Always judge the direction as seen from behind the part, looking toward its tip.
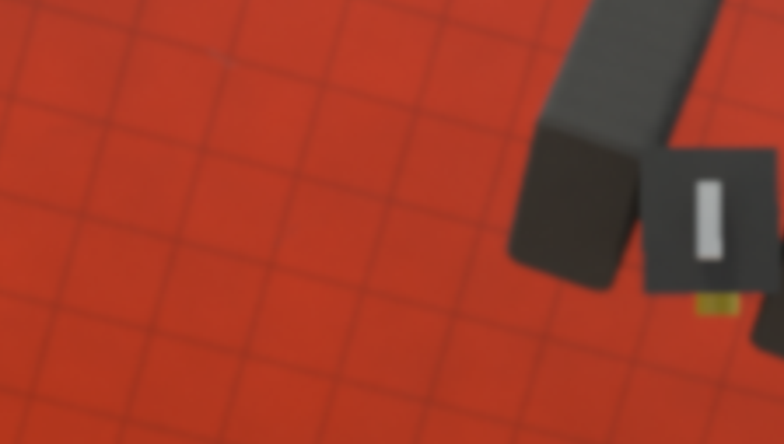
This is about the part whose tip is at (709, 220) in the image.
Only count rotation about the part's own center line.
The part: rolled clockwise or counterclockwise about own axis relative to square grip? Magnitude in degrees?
Clockwise, 20°
